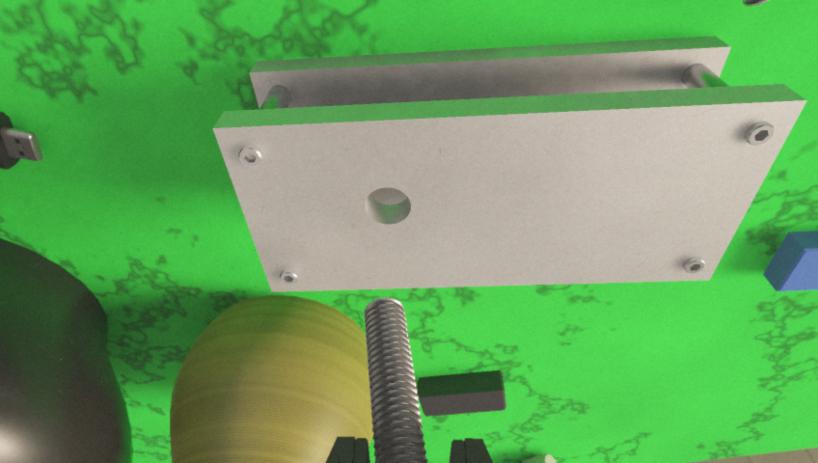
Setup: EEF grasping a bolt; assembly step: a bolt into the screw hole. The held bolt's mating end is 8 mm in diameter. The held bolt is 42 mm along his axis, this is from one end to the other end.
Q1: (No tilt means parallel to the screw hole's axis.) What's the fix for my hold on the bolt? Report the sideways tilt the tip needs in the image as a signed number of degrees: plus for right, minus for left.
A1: 8°

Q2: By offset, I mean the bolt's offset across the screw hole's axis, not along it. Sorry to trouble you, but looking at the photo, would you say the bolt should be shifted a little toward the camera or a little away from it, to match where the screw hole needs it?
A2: toward
